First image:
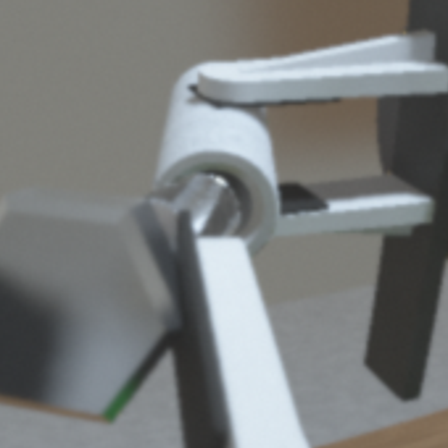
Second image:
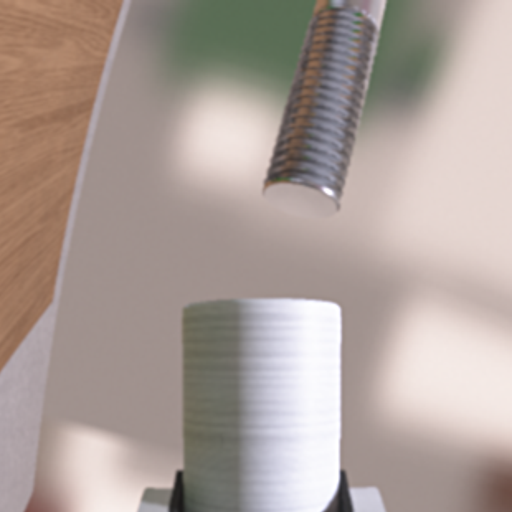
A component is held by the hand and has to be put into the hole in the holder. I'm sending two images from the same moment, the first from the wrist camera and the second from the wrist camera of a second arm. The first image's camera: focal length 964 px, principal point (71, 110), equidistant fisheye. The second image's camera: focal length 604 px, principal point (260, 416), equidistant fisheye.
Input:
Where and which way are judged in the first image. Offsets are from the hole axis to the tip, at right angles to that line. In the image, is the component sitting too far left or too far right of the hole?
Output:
Left

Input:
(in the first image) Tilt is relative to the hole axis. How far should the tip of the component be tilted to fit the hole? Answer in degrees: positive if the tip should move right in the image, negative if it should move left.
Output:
-10°

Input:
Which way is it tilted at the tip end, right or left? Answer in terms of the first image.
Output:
right

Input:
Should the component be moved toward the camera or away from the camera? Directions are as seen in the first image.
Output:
away from the camera

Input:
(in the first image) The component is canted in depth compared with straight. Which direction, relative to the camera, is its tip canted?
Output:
Away from the camera

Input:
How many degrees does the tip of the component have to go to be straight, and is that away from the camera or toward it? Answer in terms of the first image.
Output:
14°, toward the camera
